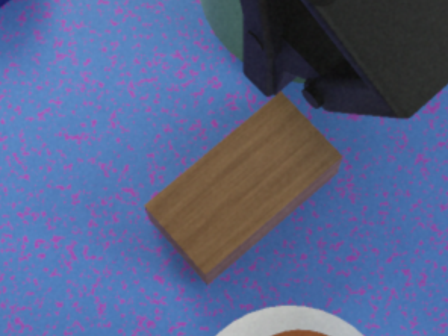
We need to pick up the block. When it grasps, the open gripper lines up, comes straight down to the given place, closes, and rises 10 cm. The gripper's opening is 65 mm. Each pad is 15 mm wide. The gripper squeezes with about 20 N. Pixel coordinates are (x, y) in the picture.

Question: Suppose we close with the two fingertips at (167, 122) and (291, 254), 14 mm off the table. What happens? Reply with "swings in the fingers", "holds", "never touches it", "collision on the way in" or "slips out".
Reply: holds
